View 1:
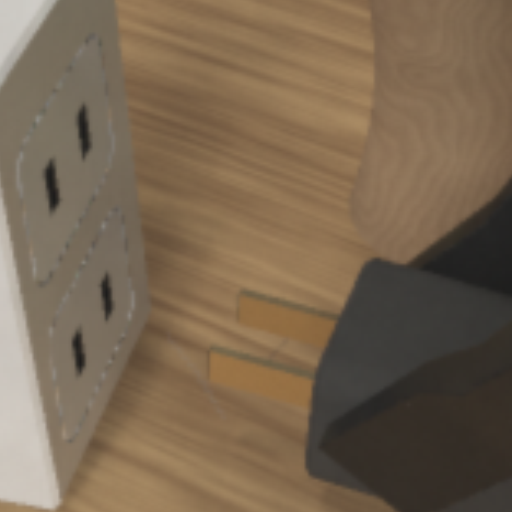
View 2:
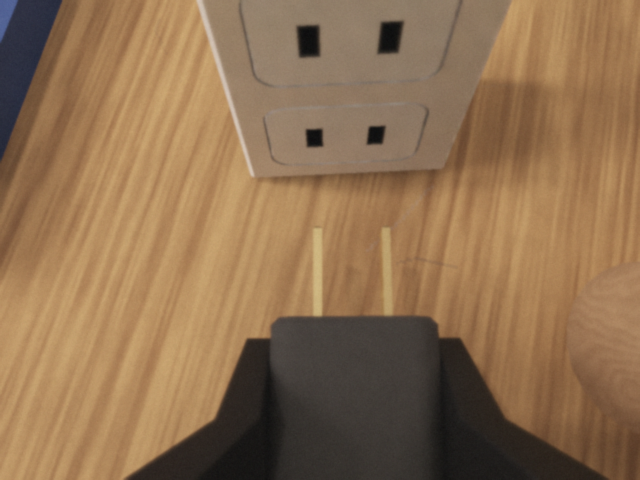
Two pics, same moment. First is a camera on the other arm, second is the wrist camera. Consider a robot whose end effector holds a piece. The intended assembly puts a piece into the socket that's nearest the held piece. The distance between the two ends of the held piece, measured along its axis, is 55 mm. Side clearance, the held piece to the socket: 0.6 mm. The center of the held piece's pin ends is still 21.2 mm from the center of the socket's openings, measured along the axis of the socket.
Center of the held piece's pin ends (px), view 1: (223, 333)
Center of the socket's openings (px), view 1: (93, 323)
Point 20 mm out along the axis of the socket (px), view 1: (217, 345)
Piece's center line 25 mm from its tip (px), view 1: (384, 378)
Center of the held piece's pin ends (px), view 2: (351, 229)
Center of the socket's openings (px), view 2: (345, 136)
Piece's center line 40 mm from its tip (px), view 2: (354, 450)
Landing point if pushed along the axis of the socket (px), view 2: (345, 130)
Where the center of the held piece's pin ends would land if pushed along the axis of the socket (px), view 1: (90, 311)
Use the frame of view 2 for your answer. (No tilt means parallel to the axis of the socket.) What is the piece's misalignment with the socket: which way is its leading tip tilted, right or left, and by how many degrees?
Right, 3 degrees
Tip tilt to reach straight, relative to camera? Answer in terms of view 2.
5° away from the camera.
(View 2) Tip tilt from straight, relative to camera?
5° toward the camera.
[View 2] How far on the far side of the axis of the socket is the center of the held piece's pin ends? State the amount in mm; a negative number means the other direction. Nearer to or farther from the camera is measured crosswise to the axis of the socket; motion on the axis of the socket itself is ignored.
-3
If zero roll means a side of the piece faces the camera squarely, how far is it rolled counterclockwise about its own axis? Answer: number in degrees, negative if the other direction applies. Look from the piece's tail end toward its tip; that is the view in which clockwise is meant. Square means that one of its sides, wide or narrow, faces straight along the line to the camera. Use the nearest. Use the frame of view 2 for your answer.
-2
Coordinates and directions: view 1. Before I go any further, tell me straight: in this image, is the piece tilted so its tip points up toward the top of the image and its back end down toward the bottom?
Yes
